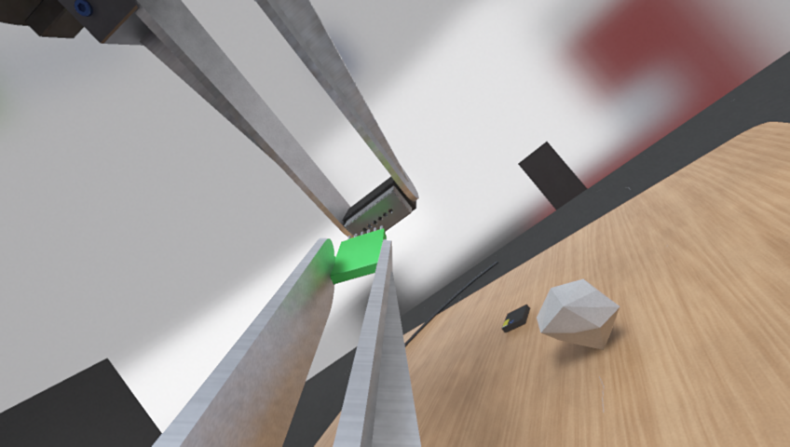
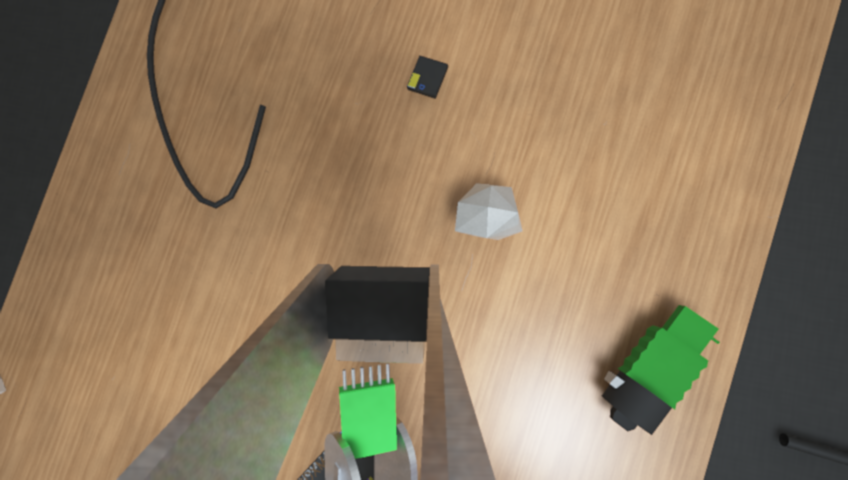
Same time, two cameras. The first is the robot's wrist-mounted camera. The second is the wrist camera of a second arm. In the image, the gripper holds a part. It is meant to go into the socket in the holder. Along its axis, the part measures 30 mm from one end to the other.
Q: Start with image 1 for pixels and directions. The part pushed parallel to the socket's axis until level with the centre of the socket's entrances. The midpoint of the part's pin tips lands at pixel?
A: (367, 227)
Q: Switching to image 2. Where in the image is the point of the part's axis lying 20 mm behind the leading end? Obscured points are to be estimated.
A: (368, 424)
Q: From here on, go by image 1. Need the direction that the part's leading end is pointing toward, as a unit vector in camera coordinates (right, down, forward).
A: [0.01, -0.38, 0.92]
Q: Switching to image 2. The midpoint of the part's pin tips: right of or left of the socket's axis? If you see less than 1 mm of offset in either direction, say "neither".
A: Left
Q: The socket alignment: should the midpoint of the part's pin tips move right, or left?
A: Right
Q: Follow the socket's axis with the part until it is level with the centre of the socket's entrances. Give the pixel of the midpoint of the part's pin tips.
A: (365, 352)
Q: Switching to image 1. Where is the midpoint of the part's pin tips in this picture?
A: (365, 231)
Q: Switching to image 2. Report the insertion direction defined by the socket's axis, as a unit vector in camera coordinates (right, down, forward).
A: [0.00, -0.98, -0.20]
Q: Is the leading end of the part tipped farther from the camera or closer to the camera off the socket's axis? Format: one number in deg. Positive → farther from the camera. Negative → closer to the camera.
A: -4
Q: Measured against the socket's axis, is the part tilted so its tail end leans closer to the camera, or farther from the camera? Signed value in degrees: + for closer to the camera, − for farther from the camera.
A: -4
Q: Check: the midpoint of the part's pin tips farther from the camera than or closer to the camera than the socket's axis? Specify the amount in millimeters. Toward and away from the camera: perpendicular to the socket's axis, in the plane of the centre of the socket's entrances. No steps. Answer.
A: 0.9 mm farther
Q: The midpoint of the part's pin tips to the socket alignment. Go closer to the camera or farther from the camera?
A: Closer
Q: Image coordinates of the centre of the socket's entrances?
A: (382, 352)
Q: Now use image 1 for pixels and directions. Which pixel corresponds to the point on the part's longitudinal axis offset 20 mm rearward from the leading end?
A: (360, 257)
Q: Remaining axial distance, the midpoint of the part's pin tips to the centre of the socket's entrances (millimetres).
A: 4.5 mm
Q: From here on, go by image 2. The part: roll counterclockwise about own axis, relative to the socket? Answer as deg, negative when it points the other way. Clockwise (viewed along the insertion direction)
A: -20
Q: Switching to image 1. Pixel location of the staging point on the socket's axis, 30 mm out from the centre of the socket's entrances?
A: (368, 252)
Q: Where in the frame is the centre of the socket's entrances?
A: (377, 220)
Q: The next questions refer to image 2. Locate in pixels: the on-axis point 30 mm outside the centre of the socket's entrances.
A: (384, 443)
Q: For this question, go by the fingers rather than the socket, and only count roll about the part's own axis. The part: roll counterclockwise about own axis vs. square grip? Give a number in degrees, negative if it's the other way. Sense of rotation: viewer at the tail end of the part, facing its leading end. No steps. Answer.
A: 19
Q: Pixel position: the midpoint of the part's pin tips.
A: (366, 366)
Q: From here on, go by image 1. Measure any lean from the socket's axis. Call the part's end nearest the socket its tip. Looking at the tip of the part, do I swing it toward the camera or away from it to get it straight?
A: Away
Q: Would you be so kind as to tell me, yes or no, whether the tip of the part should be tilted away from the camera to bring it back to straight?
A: Yes
